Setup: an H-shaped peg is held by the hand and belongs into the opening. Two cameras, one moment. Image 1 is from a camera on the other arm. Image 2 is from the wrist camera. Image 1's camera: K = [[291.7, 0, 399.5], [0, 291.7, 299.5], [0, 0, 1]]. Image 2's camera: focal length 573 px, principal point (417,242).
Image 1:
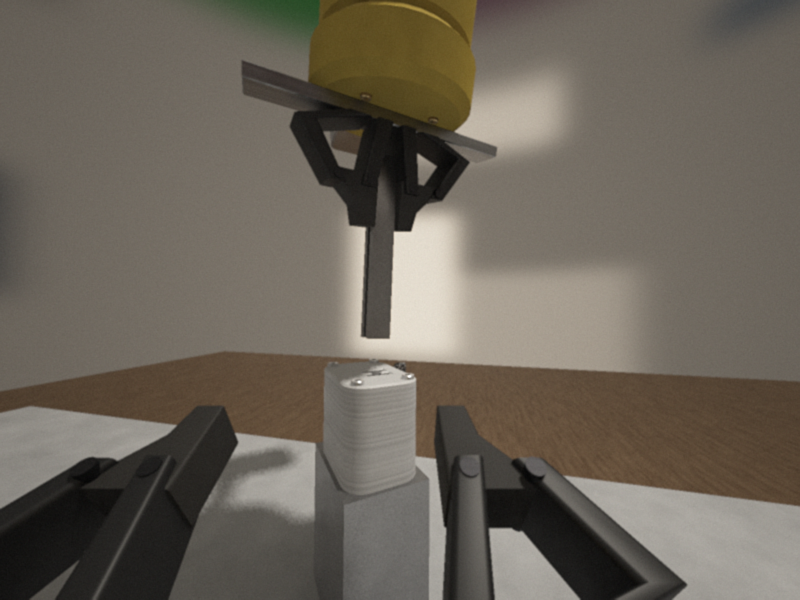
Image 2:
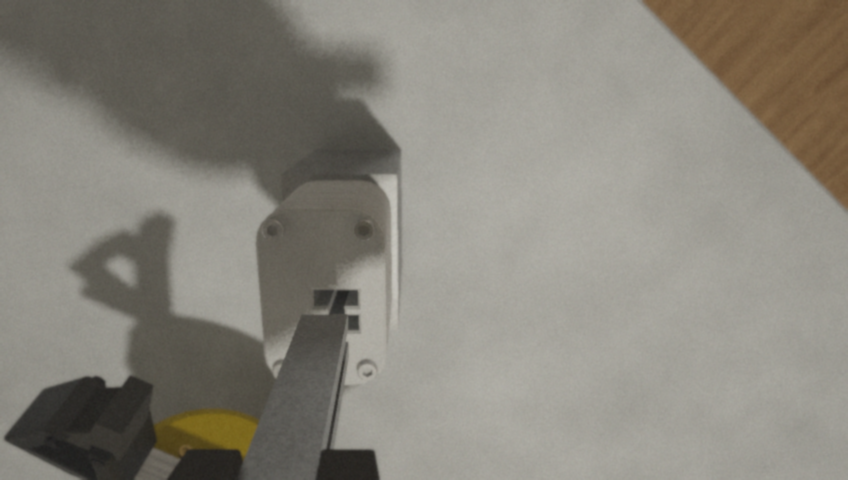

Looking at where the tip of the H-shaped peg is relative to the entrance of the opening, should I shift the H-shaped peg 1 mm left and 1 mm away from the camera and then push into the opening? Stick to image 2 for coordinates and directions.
Not yet. That move goes the wrong way. Move the H-shaped peg 1 mm right and 1 mm away from the camera. Then guide it straight in.
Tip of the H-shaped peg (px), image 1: (375,337)
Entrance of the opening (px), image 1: (376,372)
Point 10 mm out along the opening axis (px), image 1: (376,352)
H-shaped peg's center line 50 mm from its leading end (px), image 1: (379,240)
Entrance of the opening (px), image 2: (336,311)
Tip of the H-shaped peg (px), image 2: (325,335)
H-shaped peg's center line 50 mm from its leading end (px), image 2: (291,462)
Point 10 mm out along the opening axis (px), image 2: (331,326)
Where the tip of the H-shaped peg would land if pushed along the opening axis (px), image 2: (334,308)
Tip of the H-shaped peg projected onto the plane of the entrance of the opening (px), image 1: (374,371)
